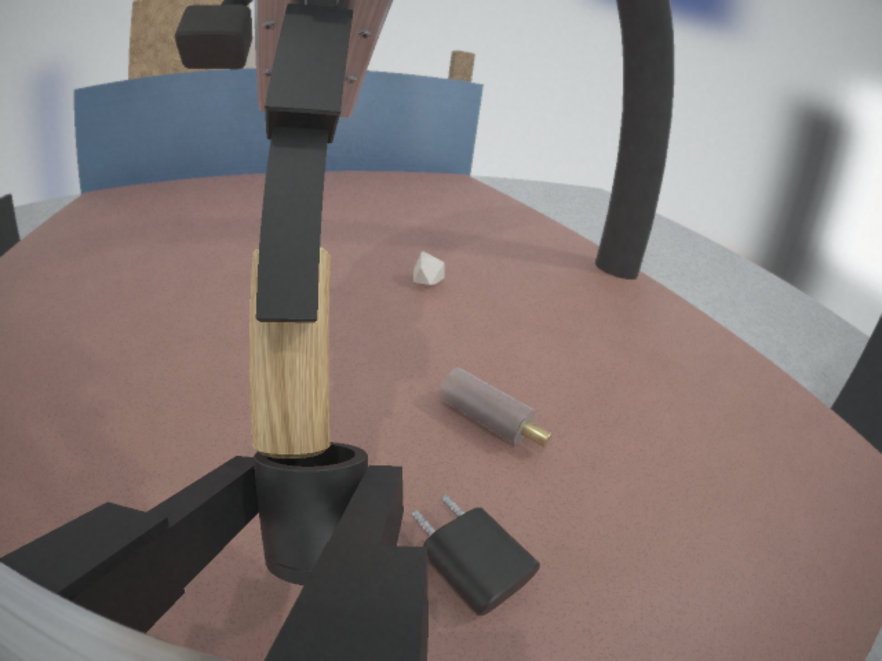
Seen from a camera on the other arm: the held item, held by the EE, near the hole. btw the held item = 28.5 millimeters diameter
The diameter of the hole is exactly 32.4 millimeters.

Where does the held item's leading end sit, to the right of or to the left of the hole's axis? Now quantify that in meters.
Left, 0.0068 m
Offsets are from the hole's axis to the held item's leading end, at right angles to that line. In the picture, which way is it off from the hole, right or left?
left
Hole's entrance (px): (310, 454)
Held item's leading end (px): (291, 449)
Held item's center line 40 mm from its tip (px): (289, 338)
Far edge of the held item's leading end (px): (291, 442)
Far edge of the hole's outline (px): (309, 443)
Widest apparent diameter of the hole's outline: 89 px
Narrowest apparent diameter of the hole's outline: 23 px
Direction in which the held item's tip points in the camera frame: [0.00, 1.00, -0.04]
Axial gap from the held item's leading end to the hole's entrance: 0.0010 m
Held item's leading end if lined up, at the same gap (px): (310, 451)
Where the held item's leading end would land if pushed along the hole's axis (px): (291, 452)
